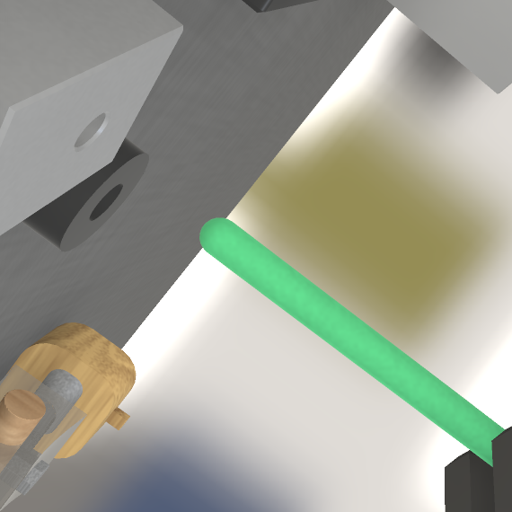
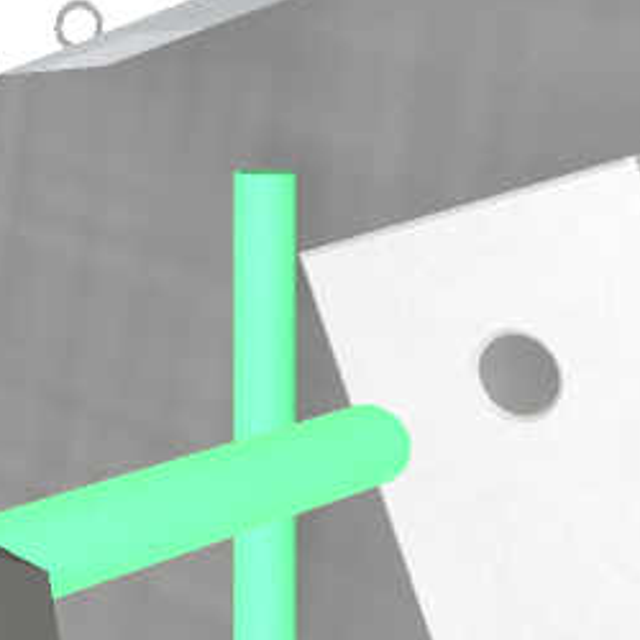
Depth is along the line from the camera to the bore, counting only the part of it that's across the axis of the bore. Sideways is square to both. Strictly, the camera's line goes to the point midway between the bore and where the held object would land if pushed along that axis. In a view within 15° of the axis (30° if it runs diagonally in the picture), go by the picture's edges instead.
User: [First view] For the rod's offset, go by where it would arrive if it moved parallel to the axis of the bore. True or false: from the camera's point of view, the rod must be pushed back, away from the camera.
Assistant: True
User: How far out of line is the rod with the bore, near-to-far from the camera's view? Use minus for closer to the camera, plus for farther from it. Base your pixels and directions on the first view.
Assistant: -1.0 mm
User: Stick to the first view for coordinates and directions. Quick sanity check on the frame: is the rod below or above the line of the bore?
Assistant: Below
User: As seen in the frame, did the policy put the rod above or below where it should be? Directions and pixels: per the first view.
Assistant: Below
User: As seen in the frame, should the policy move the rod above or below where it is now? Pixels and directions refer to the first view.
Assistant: Above
